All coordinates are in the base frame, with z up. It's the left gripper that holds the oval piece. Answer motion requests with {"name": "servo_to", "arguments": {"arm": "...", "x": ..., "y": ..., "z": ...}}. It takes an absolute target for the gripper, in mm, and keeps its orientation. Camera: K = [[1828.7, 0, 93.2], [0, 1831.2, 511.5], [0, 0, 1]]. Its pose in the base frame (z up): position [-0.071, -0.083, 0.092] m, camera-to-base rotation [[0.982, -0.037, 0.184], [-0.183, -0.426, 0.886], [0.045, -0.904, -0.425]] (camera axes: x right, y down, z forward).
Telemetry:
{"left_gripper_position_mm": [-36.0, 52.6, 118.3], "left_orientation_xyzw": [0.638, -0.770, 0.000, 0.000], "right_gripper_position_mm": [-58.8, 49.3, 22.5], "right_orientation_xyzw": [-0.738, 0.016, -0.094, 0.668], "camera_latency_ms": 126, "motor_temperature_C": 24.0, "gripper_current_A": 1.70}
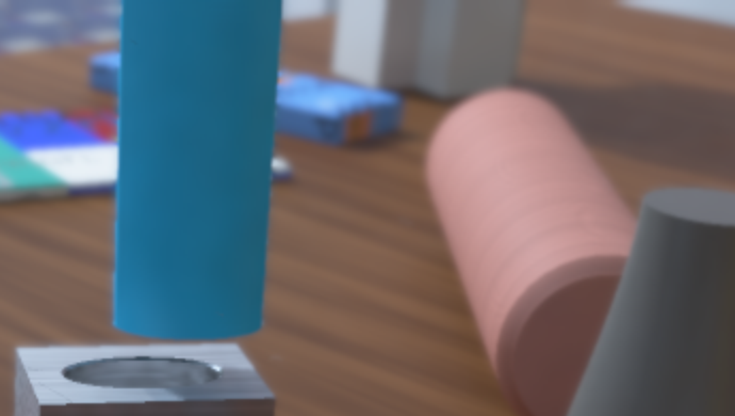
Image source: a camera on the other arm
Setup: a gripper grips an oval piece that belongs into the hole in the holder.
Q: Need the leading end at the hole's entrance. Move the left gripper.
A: {"name": "servo_to", "arguments": {"arm": "left", "x": -40.2, "y": 50.2, "z": 115.0}}
